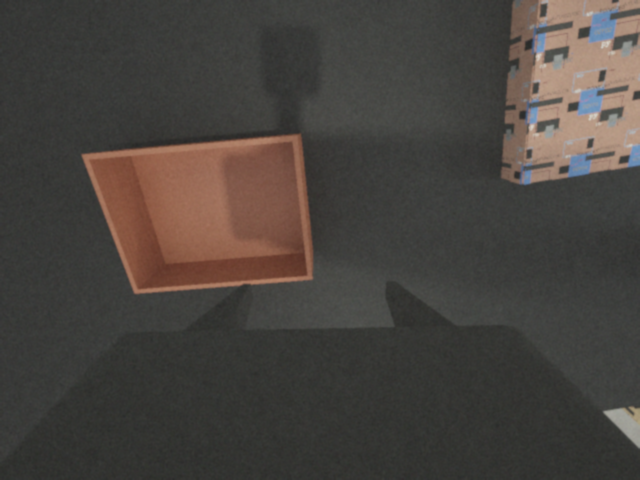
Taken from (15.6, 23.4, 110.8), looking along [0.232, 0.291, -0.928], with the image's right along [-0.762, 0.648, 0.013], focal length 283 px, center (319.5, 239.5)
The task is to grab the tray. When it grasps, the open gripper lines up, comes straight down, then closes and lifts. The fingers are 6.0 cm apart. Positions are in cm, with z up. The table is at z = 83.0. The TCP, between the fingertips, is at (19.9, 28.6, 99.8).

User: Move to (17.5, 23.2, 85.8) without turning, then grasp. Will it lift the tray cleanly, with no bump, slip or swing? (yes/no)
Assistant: no

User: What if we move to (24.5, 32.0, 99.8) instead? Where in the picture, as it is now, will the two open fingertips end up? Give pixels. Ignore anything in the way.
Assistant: (235, 382) and (351, 380)

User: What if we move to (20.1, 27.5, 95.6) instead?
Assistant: (251, 239) and (355, 238)

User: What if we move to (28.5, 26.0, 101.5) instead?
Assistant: (63, 382) and (201, 379)

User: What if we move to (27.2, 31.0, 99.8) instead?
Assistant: (187, 396) and (300, 394)
